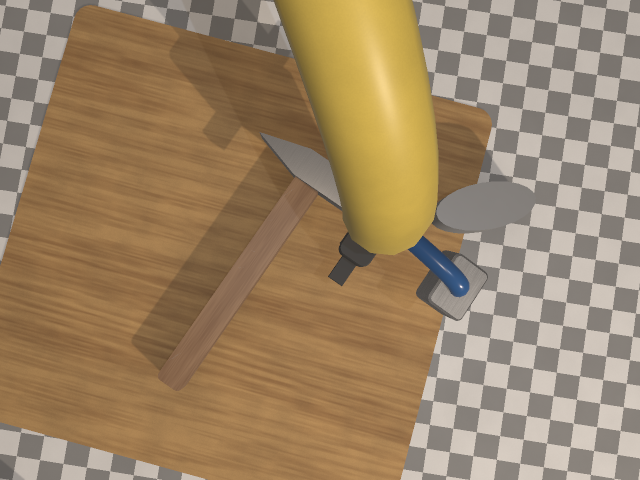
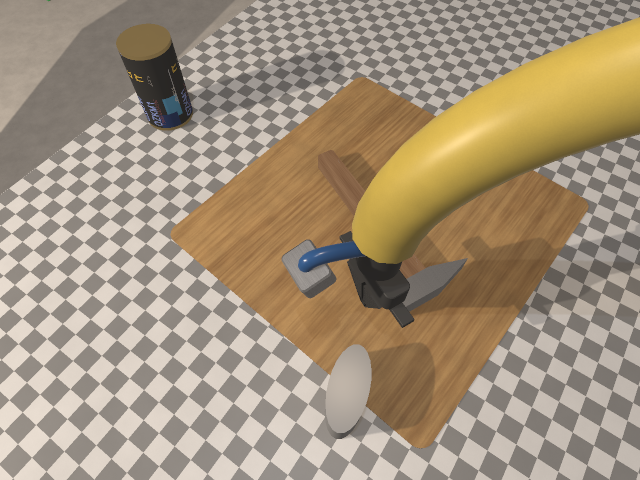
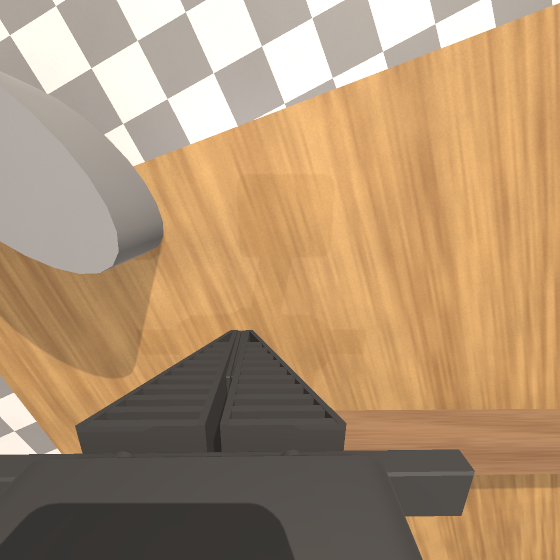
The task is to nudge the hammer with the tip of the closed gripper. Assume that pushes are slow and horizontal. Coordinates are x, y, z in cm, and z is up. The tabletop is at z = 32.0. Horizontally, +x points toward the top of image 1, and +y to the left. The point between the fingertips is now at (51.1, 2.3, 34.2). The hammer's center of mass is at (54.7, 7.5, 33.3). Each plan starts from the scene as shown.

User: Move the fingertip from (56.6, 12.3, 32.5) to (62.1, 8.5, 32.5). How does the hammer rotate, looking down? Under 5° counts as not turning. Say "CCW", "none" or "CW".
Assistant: CW

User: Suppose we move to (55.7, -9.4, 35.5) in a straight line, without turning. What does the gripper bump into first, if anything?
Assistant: The oval plastic block

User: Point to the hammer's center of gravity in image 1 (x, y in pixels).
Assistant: (309, 187)

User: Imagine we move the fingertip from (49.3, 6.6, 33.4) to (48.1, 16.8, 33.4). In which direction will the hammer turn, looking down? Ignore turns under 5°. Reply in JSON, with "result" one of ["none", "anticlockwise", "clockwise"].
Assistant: {"result": "clockwise"}

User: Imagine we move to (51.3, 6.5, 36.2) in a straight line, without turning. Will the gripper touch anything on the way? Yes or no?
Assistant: No

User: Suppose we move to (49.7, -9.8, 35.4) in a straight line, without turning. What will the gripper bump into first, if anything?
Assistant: The oval plastic block

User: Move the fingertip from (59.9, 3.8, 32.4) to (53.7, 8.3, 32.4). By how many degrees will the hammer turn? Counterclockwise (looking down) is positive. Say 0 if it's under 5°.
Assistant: 0

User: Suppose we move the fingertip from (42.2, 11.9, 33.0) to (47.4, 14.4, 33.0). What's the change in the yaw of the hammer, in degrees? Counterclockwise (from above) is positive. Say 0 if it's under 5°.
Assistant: -17

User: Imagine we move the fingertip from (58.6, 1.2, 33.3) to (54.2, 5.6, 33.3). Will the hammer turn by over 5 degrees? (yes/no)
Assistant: yes

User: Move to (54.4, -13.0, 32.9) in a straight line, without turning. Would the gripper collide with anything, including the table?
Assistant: Yes.
